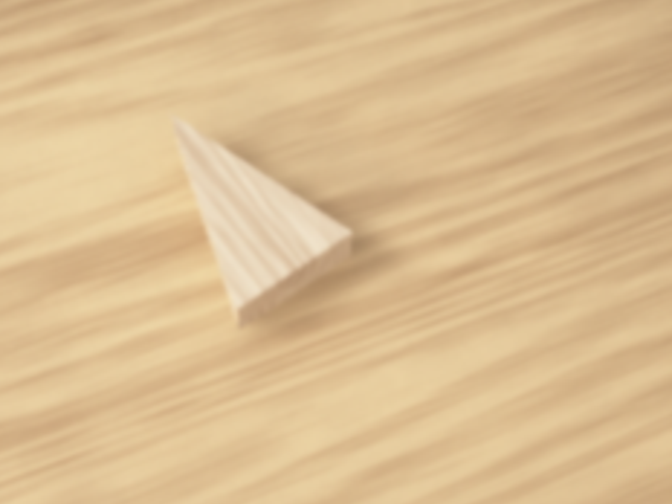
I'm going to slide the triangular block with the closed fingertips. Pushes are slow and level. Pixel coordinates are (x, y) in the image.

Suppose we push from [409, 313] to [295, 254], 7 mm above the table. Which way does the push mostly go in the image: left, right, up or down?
left

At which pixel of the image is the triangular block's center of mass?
[252, 227]

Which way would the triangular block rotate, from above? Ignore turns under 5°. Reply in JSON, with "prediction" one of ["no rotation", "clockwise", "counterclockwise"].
{"prediction": "no rotation"}
